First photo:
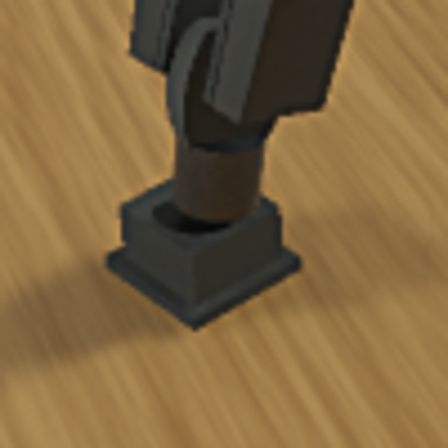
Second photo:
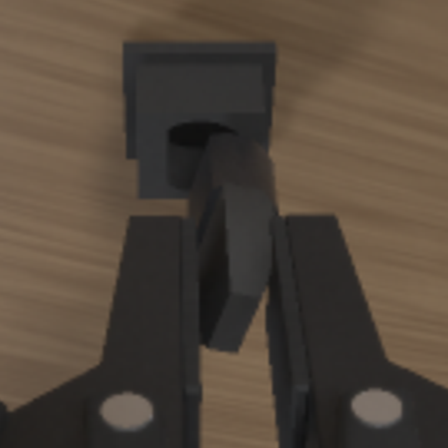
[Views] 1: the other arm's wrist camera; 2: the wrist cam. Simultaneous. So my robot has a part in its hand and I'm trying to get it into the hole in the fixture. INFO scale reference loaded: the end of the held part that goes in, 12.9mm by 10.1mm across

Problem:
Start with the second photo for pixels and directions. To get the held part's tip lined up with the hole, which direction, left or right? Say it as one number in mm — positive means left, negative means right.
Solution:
3.4
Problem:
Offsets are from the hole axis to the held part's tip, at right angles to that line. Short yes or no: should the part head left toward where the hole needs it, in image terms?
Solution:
Yes
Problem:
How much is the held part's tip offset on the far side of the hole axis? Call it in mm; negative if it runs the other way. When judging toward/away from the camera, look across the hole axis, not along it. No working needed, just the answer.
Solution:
-0.1
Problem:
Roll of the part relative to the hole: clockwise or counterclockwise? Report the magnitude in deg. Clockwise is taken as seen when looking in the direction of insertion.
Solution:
clockwise, 15°
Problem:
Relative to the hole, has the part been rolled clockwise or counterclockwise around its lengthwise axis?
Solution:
clockwise
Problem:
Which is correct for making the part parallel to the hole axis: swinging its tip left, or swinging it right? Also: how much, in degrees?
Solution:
right, 1°
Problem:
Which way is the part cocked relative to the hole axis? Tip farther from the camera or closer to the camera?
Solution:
farther
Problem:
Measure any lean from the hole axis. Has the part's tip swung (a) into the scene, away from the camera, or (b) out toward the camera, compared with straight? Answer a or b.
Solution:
a
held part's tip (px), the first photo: (215, 200)
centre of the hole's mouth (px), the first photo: (199, 205)
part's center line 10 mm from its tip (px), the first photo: (221, 140)
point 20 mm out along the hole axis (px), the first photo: (191, 91)
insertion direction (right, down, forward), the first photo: [-0.02, 0.81, 0.58]
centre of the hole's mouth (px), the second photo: (199, 157)
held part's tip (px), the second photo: (225, 170)
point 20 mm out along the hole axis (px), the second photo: (201, 276)
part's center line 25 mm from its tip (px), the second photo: (232, 302)
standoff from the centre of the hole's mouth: 2.5 mm
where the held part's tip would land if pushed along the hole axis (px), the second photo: (224, 156)
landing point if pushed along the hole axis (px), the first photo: (216, 214)
